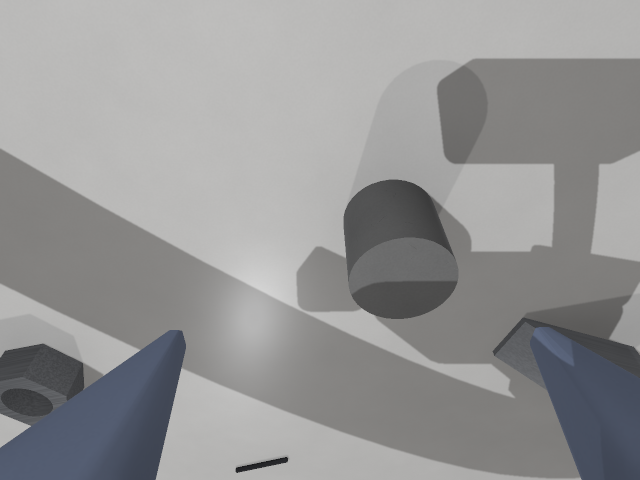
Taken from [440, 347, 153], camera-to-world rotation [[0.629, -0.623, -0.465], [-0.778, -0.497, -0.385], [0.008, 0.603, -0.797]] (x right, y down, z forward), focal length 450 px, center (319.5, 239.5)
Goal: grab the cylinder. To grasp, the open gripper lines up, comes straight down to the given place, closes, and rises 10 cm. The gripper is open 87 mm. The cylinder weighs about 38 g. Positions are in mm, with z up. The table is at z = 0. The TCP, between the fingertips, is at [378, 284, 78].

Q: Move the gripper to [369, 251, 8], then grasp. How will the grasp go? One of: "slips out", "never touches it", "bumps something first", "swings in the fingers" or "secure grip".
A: secure grip

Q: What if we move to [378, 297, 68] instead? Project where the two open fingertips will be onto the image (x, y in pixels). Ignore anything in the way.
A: [147, 284] and [485, 281]

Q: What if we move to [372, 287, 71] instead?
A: [167, 324] and [495, 322]

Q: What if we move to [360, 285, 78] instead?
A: [148, 373] and [472, 370]

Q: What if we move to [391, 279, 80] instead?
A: [227, 323] and [594, 320]

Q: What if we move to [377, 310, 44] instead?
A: [130, 211] and [431, 209]

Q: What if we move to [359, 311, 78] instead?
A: [48, 334] and [401, 331]

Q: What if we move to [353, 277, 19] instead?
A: [203, 261] and [428, 259]
